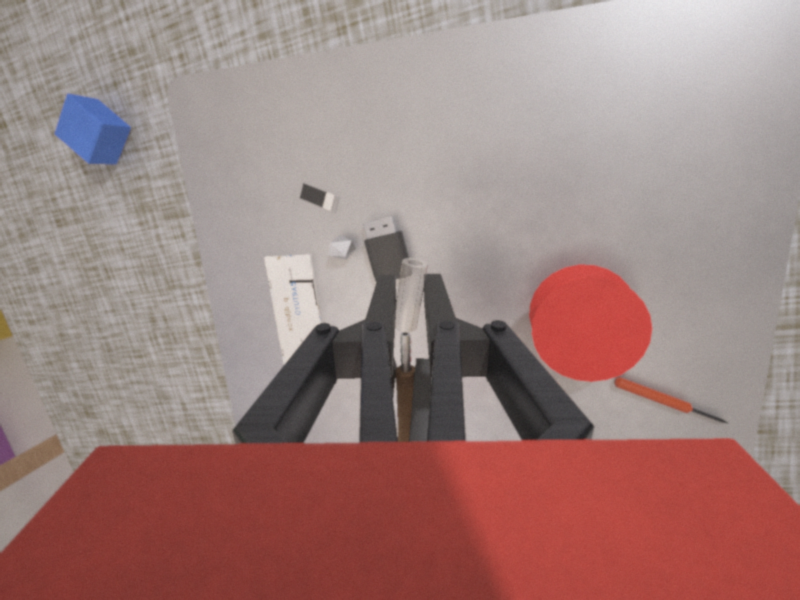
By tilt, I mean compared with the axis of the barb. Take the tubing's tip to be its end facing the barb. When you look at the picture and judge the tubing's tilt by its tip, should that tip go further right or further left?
The tip should go further right.

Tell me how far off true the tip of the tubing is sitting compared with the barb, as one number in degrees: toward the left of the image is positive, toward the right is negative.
9°

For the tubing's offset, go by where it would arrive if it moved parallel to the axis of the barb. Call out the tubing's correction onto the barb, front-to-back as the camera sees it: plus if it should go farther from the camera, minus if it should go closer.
+12 mm

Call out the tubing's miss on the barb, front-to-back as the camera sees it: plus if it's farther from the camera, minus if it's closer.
-12 mm

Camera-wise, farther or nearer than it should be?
Nearer
